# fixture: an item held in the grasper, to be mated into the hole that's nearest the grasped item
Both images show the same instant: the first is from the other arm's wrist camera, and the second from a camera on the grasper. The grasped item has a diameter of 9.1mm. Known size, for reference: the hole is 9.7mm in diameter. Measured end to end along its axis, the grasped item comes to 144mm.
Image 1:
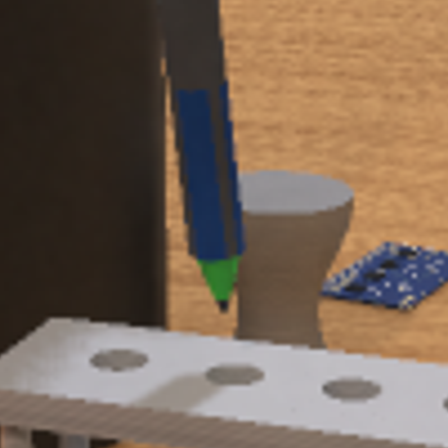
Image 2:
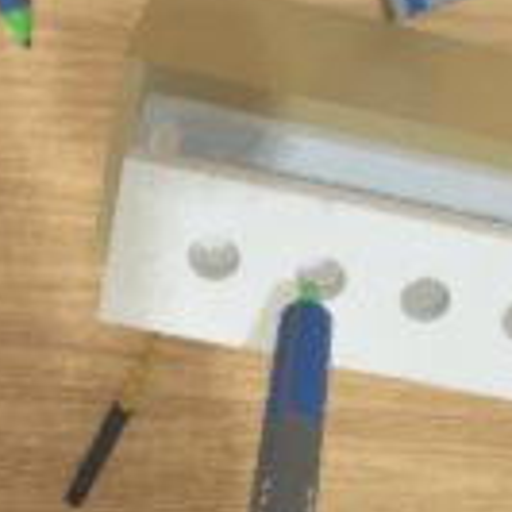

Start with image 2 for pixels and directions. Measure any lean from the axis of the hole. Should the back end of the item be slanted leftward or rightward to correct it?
It should be slanted rightward.
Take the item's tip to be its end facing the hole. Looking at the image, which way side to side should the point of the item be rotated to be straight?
Left
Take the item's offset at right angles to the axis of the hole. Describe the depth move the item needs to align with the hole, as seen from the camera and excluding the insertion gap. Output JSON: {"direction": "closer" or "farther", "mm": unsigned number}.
{"direction": "farther", "mm": 4.1}
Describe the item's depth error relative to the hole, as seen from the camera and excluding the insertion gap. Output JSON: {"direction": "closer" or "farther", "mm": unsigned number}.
{"direction": "closer", "mm": 4.1}
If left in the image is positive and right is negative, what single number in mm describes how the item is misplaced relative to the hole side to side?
+1.8 mm
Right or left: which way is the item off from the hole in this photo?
It's off to the left.
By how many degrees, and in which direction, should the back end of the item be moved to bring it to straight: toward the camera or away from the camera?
4.6°, toward the camera
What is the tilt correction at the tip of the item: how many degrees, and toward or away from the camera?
4.6° away from the camera
